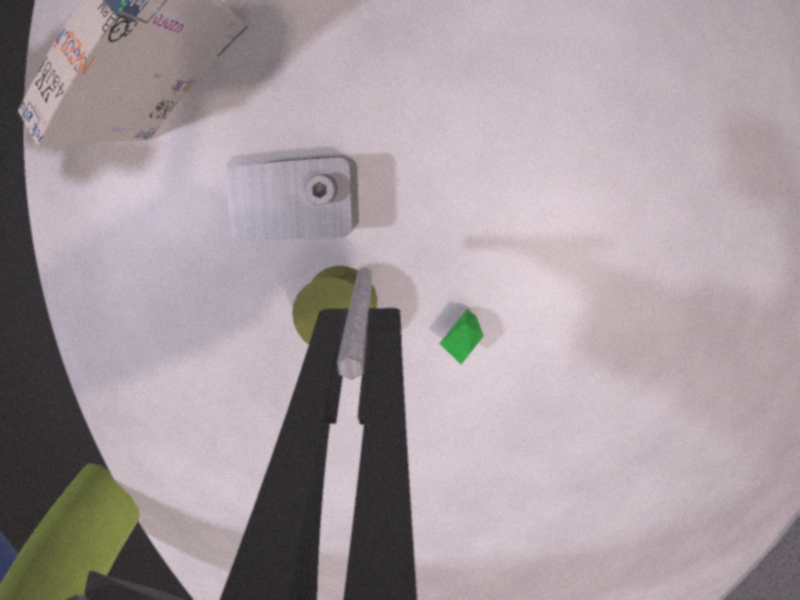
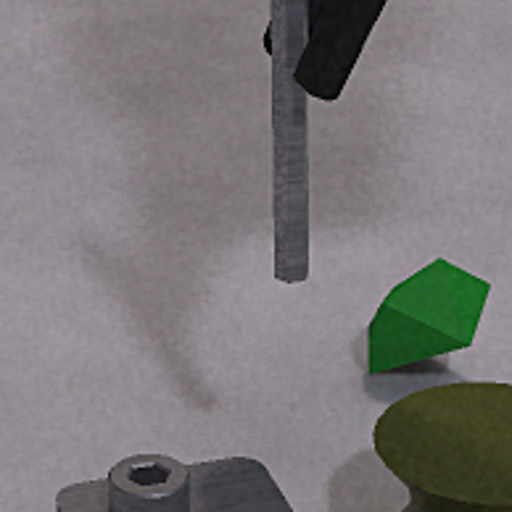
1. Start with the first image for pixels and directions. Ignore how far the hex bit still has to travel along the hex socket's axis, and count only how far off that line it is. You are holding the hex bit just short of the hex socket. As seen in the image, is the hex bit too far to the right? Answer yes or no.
Yes

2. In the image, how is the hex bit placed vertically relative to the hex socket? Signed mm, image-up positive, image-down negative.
-29.1 mm

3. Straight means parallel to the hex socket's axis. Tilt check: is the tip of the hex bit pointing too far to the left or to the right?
left

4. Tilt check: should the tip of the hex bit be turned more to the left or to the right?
right

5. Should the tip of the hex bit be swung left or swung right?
It should be swung right.
